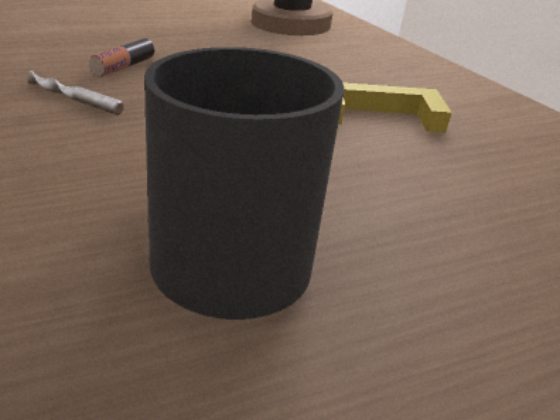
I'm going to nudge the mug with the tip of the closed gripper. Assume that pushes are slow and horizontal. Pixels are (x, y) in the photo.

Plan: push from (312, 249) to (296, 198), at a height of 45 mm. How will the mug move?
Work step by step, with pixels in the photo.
In the photo, it goes mostly up.
The center of mass is at (227, 185). Projected to the push's height, it's at (228, 175).
The push's line passes right of the center of mass.
Pushing up, right of the center of mass, turns it counterclockwise.
Answer: It slides, and turns counterclockwise by about 25° (seen from above).
